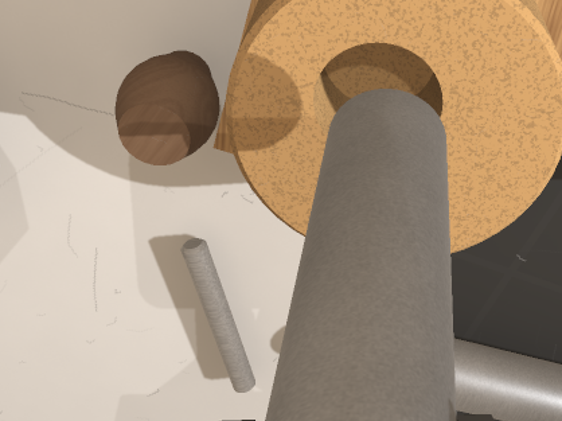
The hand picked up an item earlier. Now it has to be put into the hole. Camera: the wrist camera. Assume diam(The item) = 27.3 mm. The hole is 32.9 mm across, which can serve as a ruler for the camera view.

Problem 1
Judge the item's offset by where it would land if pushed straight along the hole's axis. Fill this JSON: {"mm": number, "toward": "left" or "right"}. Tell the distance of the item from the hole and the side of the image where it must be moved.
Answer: {"mm": 2.5, "toward": "left"}
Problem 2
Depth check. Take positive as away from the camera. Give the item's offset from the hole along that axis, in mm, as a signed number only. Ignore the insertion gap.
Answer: -1.6
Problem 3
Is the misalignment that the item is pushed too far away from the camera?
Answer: No
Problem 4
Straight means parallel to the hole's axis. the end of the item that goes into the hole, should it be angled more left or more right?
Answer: left
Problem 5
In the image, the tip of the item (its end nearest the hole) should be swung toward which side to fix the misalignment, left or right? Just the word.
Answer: left
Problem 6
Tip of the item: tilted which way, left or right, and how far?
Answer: 2° to the right
